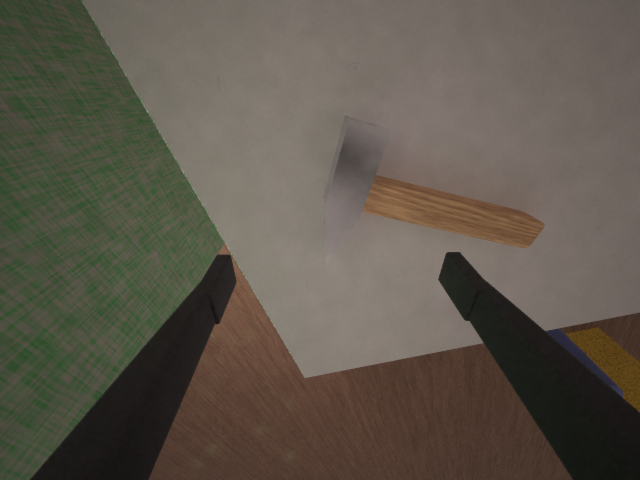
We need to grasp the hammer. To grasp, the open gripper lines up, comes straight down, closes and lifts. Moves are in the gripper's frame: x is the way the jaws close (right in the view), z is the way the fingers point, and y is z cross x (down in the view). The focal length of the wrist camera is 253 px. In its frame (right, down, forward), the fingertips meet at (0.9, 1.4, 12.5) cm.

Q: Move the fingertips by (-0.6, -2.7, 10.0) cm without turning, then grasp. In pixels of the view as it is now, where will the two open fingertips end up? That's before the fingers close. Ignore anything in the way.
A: (256, 163) and (387, 162)

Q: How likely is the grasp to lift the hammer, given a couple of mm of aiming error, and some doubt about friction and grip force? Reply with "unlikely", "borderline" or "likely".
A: likely

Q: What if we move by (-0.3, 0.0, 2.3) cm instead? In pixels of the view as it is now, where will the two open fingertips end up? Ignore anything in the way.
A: (240, 244) and (419, 242)

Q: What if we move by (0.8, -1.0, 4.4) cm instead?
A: (263, 212) and (428, 210)

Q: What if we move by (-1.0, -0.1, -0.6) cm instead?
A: (210, 275) and (427, 272)

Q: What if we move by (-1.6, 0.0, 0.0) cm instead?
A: (202, 269) and (409, 266)

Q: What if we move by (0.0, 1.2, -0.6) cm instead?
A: (235, 296) and (441, 293)

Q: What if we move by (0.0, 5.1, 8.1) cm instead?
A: (270, 259) and (388, 258)

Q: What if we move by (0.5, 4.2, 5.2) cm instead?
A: (270, 271) and (405, 269)

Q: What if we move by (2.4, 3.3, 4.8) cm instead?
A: (294, 264) and (435, 262)
